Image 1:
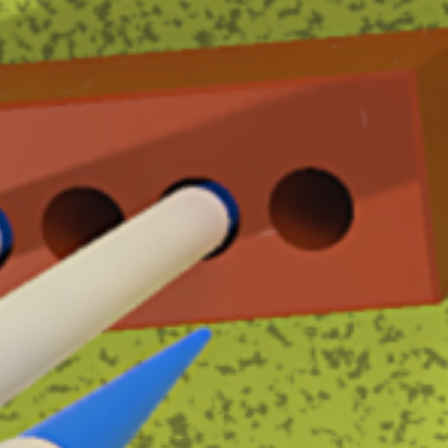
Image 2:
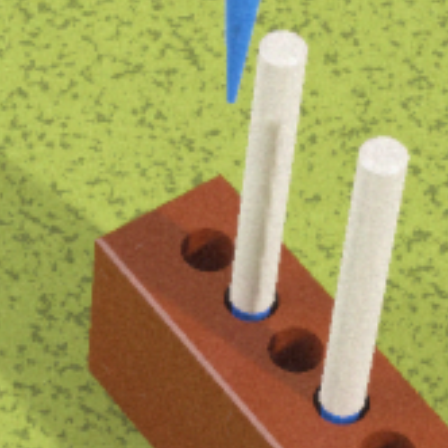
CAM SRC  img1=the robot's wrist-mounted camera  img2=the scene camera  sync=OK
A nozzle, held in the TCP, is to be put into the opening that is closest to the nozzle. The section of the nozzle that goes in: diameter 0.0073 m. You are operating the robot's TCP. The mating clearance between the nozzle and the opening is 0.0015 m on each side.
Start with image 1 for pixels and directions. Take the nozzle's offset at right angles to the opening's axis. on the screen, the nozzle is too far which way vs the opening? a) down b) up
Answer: a
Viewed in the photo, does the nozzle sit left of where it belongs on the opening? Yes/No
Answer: No
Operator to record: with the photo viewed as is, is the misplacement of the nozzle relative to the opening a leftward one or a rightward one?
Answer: Rightward
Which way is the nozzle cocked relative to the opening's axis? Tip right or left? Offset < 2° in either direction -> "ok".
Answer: ok
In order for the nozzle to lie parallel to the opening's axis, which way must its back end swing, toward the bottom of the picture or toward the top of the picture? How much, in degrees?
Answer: 0°
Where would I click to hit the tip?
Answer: (203, 335)
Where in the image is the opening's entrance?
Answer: (311, 209)
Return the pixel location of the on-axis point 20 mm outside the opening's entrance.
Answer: (254, 255)
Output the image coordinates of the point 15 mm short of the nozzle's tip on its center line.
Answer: (139, 391)
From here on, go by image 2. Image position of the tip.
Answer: (231, 100)
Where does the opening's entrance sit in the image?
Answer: (208, 250)
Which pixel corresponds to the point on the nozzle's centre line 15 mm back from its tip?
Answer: (237, 42)
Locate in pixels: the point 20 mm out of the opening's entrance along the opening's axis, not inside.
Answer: (215, 180)
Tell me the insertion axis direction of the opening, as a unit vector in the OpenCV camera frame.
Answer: [0.00, 0.56, 0.83]
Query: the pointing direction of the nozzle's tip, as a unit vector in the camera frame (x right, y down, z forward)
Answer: [0.00, 0.56, 0.83]
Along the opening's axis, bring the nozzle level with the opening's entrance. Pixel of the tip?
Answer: (216, 239)
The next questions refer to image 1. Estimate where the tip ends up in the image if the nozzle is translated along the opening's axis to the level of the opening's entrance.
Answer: (323, 230)
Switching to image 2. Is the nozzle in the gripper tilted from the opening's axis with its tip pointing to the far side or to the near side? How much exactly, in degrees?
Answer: 0°
